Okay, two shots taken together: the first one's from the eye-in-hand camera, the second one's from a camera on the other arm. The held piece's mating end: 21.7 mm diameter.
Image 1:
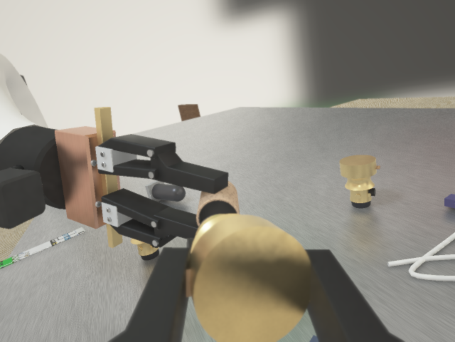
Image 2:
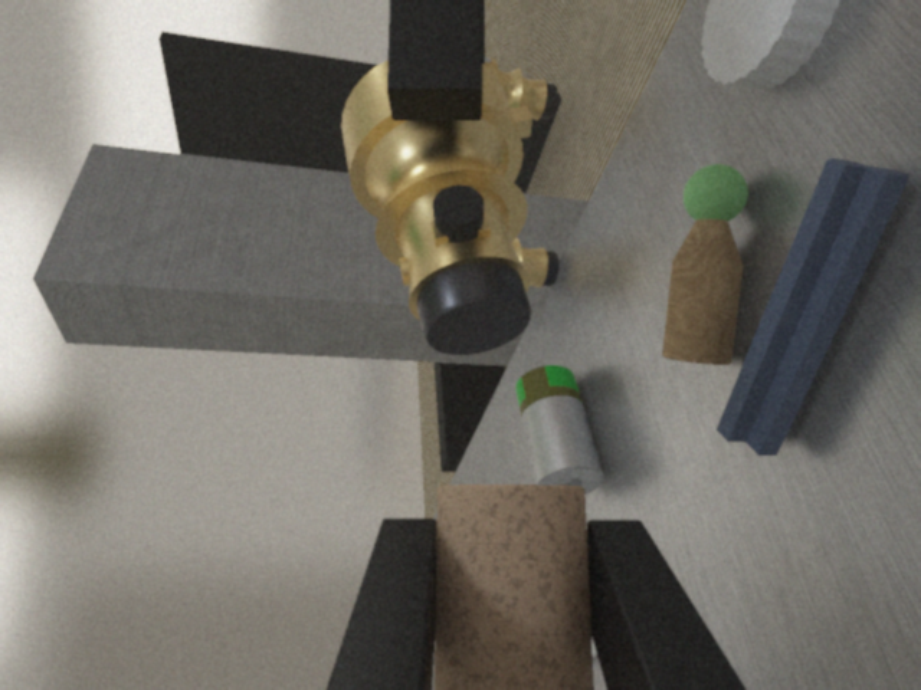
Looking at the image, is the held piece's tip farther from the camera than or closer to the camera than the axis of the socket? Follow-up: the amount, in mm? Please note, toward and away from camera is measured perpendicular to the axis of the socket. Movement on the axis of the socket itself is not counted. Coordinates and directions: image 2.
Closer, 0.4 mm
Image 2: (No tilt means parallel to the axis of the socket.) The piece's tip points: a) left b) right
b
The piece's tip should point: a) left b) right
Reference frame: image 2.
a
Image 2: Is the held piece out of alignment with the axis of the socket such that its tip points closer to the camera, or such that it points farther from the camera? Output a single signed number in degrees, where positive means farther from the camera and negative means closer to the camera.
-13.1
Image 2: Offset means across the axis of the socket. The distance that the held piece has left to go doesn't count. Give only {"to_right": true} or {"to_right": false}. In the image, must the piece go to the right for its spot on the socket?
{"to_right": true}
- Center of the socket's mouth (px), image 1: (218, 218)
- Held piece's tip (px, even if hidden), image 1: (217, 234)
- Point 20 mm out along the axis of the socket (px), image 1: (217, 235)
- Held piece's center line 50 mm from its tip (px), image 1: (248, 277)
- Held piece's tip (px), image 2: (478, 329)
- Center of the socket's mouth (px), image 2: (510, 486)
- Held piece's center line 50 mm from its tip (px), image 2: (431, 147)
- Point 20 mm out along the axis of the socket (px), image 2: (508, 378)
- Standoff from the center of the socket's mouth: 29.7 mm
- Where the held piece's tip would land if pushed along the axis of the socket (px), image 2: (479, 486)
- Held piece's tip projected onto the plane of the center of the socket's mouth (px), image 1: (218, 209)
